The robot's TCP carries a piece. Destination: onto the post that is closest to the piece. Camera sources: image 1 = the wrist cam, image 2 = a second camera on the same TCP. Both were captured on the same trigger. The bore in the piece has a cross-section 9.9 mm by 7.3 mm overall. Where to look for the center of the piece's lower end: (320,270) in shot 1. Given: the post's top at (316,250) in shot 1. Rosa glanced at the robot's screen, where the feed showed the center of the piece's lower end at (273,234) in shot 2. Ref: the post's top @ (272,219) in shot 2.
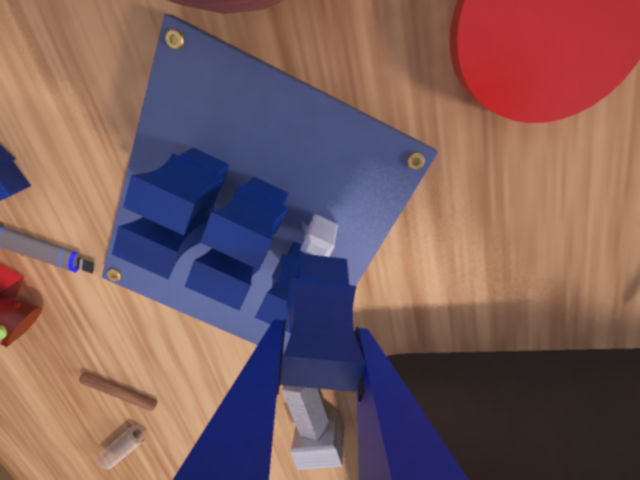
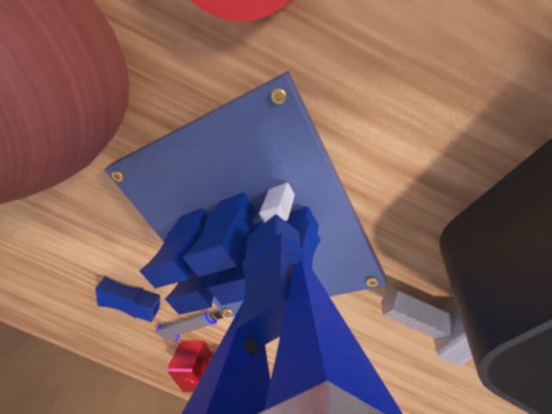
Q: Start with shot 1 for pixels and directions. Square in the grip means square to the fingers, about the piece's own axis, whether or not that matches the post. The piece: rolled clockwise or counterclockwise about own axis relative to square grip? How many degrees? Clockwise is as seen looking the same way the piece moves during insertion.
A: 0°
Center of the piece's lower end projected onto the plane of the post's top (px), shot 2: (278,217)
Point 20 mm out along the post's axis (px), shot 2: (260,253)
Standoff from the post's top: 0.0106 m
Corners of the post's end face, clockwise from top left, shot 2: (260,216), (278,211), (284,221), (267,226)
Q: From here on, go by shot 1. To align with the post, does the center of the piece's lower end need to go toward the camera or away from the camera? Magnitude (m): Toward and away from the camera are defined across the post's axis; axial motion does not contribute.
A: Toward, 0.0007 m
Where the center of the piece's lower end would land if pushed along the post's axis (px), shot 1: (324,254)
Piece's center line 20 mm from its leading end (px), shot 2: (272,276)
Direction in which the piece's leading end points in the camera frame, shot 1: [0.00, -0.58, 0.82]
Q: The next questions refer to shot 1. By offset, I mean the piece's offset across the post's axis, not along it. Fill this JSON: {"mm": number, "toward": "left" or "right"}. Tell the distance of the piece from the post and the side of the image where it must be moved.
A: {"mm": 2.7, "toward": "left"}
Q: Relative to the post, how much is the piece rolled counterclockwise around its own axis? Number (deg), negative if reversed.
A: +16
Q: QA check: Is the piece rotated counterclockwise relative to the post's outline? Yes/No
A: Yes
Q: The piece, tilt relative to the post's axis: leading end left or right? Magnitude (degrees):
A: Left, 8°
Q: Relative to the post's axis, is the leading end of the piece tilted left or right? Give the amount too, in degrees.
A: Left, 8°
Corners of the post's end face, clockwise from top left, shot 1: (309,239), (330,249), (323,261), (302,251)
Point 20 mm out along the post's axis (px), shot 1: (308,282)
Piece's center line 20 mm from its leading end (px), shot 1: (320,319)
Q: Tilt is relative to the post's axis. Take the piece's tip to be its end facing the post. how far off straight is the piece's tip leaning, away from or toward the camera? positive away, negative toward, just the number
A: -8°
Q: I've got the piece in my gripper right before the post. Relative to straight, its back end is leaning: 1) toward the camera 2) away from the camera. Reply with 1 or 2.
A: 2
